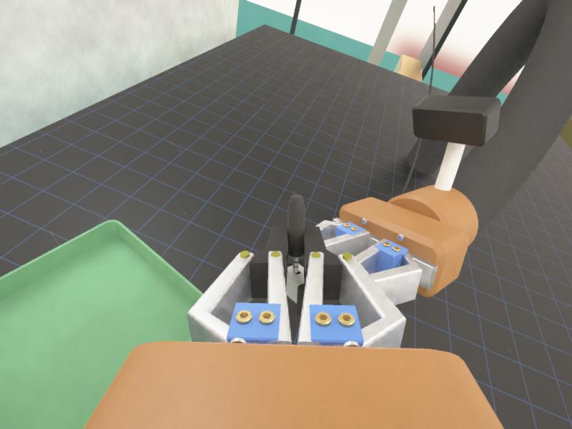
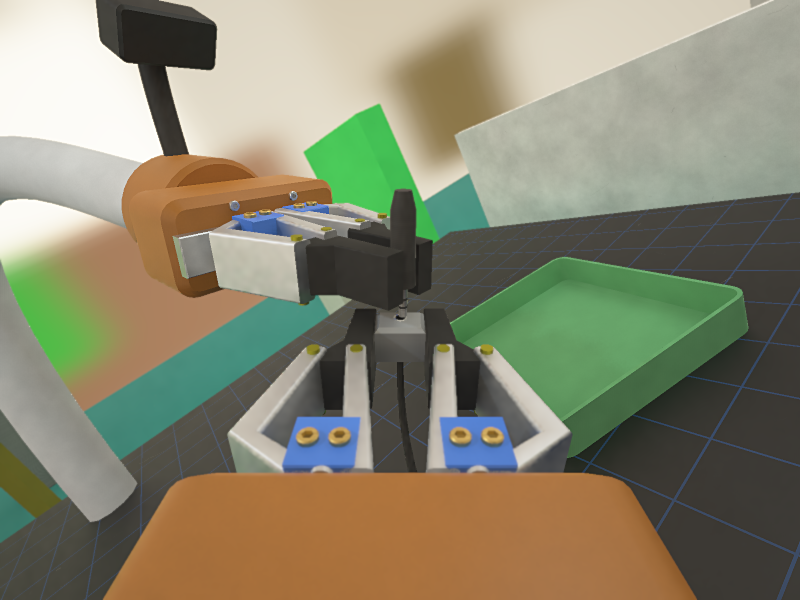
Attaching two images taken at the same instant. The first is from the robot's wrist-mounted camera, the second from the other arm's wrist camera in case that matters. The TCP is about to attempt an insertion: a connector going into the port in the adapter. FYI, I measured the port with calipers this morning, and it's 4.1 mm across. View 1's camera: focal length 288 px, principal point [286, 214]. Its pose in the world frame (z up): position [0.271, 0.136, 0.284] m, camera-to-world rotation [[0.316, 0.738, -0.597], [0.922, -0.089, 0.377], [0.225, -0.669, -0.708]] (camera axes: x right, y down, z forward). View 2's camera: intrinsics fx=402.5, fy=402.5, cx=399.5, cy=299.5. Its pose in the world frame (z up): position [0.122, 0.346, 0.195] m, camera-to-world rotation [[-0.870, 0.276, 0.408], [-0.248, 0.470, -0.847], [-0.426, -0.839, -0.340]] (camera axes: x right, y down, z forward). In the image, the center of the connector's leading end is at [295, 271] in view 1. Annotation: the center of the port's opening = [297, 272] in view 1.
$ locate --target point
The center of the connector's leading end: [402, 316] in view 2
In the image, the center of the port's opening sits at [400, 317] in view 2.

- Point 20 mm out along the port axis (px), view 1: [299, 244]
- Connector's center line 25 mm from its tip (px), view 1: [296, 237]
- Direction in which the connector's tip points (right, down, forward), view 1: [0.00, 0.91, 0.42]
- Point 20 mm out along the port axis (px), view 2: [400, 273]
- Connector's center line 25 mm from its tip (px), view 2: [403, 258]
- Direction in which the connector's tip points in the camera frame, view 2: [0.00, 0.91, 0.41]
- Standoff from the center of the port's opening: 0 mm
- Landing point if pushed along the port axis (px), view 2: [402, 316]
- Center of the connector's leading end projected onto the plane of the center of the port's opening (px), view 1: [295, 272]
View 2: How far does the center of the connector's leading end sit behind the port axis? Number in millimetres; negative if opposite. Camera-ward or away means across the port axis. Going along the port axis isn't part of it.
+1
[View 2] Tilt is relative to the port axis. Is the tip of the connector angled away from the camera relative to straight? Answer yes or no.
no
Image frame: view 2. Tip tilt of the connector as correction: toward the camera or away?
As correction, the tip should be tilted 5° away from the camera.
